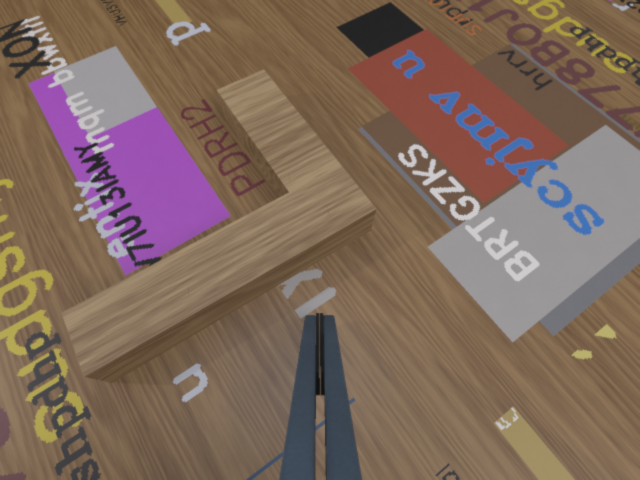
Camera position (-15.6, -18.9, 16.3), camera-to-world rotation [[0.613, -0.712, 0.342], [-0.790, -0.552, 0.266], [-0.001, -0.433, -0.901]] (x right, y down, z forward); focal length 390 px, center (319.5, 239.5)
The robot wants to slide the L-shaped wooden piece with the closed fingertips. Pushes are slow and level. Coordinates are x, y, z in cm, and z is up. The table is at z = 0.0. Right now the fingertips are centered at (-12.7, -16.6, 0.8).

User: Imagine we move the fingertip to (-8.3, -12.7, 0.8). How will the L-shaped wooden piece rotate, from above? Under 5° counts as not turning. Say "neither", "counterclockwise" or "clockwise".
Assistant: counterclockwise

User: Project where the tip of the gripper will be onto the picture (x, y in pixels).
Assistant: (310, 198)

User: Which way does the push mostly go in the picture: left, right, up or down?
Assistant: up

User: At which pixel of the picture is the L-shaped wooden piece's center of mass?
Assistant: (251, 215)

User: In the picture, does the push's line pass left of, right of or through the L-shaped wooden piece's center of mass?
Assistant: Right of it

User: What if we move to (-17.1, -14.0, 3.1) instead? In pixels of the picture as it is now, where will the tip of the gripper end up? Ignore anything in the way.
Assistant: (171, 366)

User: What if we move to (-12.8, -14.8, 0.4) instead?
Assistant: (282, 302)
